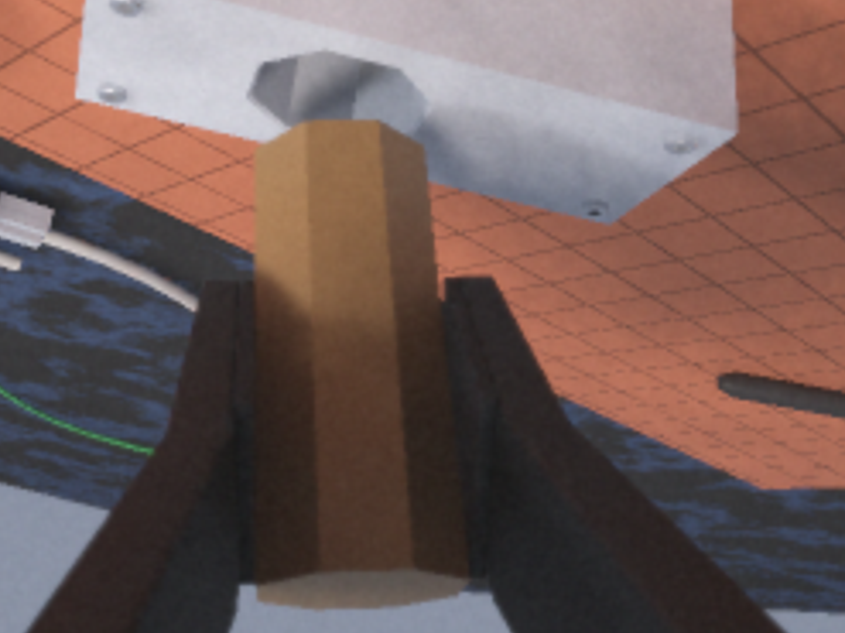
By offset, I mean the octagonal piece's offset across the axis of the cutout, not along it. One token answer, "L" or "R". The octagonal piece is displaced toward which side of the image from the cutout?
R
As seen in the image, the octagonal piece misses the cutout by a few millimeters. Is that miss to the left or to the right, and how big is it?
To the right, 1.3 mm
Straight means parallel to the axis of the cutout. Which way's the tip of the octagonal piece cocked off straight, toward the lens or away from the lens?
Away
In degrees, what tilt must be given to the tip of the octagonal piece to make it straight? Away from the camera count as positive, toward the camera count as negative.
-6°
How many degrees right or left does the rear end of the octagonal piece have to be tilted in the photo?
10° left.
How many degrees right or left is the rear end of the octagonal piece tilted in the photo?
10° right.
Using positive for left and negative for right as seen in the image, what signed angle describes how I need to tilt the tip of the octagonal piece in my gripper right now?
-10°
